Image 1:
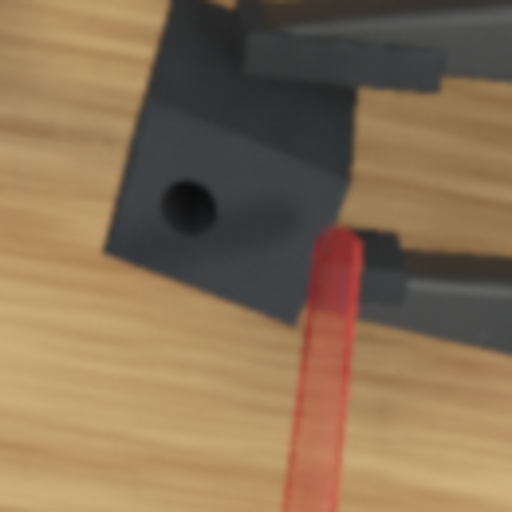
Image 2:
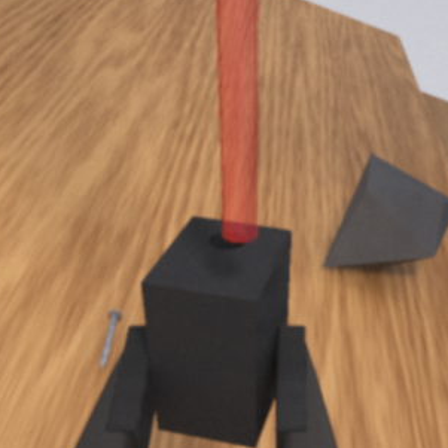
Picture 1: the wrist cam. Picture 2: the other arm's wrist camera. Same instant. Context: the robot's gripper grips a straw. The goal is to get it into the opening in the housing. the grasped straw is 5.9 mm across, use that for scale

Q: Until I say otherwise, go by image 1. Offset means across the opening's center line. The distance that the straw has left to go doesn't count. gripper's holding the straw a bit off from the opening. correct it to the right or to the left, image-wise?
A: to the left

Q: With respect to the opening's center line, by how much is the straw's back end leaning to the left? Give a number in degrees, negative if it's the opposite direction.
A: 1

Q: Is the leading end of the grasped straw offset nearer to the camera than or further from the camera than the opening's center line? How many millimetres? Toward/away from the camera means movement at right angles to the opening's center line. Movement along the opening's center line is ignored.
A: 4.4 mm nearer

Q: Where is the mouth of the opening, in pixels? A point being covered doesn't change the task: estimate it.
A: [188, 208]

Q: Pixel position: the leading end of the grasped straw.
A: [338, 248]

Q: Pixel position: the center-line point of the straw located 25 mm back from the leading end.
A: [327, 348]

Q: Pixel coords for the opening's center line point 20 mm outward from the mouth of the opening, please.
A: [174, 282]

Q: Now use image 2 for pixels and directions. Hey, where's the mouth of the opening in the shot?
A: [227, 240]

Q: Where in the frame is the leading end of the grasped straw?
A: [240, 234]

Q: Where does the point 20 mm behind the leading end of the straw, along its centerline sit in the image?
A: [238, 115]

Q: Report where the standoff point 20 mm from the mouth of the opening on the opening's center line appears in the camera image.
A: [225, 143]

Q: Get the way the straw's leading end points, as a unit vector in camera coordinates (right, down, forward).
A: [-0.04, 0.79, 0.61]

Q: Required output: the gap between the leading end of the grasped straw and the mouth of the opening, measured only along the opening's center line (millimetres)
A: 11.9

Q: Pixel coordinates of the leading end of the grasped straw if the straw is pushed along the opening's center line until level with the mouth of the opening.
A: [240, 294]

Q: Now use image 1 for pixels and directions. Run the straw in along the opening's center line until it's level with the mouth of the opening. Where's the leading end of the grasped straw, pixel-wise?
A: [341, 205]

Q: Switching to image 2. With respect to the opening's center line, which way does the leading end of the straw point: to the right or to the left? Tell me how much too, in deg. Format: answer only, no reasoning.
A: 0 deg
